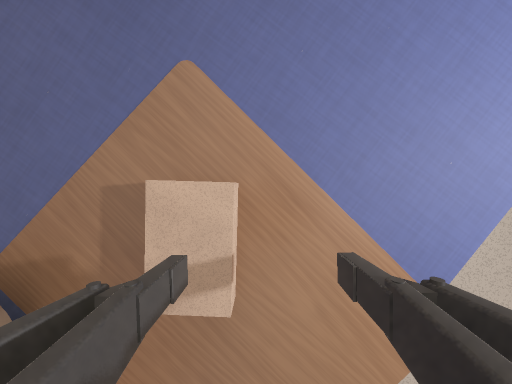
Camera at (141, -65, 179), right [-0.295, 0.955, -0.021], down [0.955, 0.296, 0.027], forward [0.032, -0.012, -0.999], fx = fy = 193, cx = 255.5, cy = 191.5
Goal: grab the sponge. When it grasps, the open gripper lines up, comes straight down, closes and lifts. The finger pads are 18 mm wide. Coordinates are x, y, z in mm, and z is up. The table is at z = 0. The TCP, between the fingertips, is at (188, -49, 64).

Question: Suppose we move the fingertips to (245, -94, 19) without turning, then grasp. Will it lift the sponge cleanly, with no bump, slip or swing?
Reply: Yes
